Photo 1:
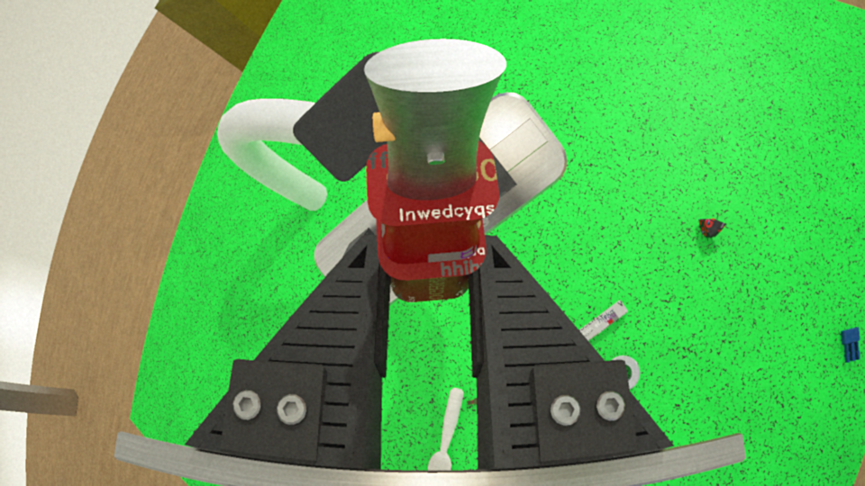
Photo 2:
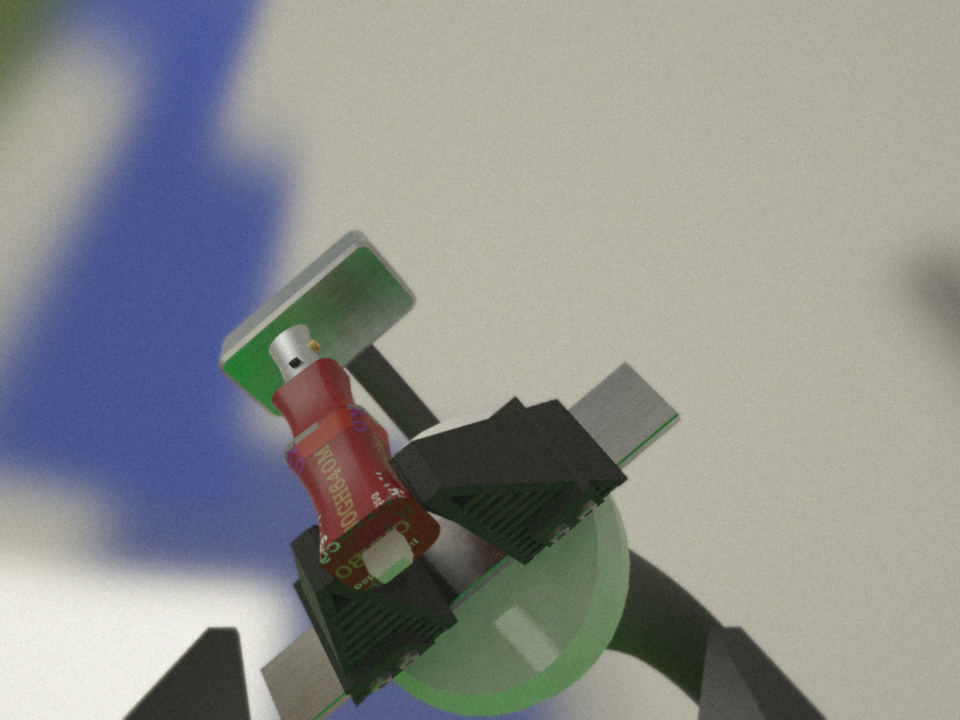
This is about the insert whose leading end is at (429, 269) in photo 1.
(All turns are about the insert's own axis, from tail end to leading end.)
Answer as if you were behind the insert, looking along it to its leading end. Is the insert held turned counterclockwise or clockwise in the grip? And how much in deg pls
5° counterclockwise
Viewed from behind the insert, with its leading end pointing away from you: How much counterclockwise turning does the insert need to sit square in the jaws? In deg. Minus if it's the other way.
-5
